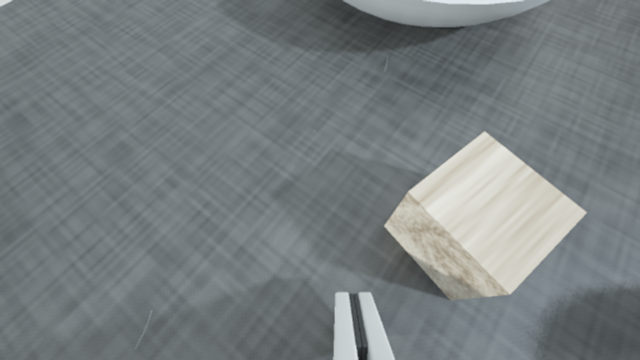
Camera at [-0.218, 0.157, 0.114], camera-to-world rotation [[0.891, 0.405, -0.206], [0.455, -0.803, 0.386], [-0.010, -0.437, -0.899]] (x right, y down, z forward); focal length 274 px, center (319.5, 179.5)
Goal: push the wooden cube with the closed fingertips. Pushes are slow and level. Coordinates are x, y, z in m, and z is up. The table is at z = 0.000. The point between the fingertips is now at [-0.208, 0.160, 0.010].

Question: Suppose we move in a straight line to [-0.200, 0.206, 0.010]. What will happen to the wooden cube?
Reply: It slides, and turns clockwise by about 25° (seen from above).

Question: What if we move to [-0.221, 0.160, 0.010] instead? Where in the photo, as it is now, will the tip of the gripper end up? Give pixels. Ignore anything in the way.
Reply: [318, 300]
